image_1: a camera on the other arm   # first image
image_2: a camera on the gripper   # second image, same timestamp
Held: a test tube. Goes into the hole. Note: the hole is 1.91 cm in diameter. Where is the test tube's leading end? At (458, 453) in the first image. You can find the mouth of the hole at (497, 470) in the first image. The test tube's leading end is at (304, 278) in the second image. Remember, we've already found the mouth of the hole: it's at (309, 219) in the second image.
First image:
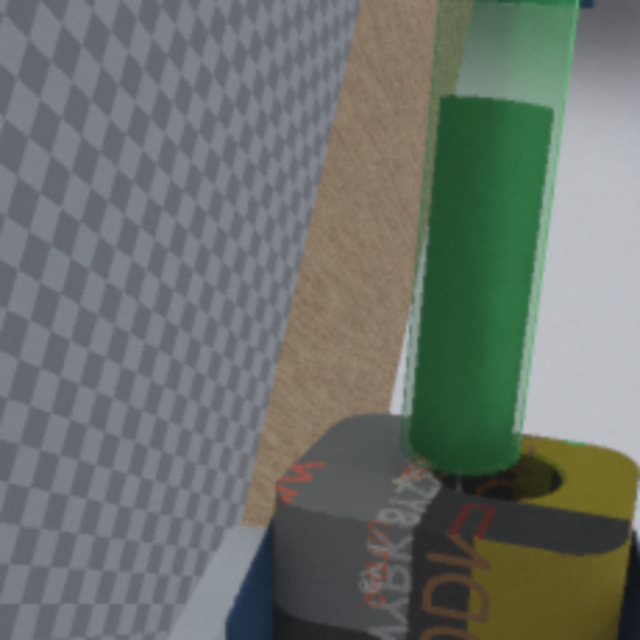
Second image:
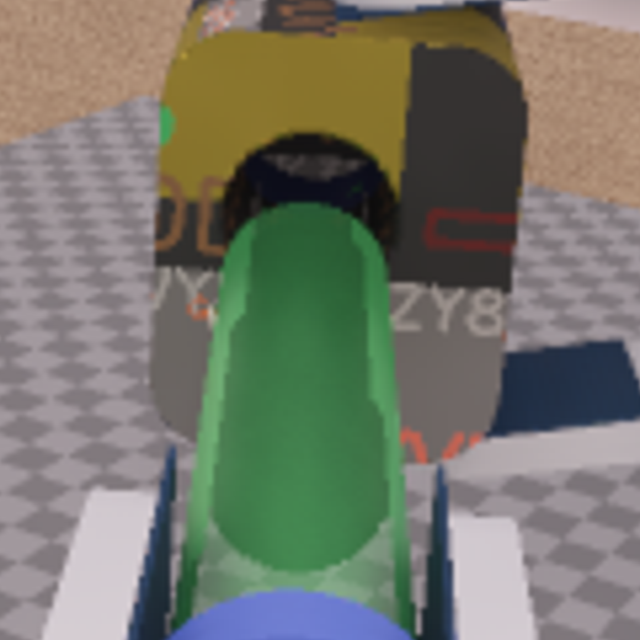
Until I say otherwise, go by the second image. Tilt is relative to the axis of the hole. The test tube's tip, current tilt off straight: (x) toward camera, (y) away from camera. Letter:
y
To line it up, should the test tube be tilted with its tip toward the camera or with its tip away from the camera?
Tilt it 2° with its tip toward the camera.
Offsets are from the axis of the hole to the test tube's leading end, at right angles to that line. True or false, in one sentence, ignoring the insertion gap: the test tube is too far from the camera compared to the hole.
True, it is too far from the camera.
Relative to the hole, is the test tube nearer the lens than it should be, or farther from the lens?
Farther
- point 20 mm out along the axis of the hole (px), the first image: (510, 339)
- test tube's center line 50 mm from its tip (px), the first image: (497, 105)
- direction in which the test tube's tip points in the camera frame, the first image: [-0.11, 0.94, 0.33]
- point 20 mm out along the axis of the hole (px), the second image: (303, 292)
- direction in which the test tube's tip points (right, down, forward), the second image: [-0.01, -0.31, 0.95]
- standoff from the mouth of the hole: 1.6 mm
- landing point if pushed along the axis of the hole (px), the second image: (304, 272)
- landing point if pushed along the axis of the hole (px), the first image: (457, 463)
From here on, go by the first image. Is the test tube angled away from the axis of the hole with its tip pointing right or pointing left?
left
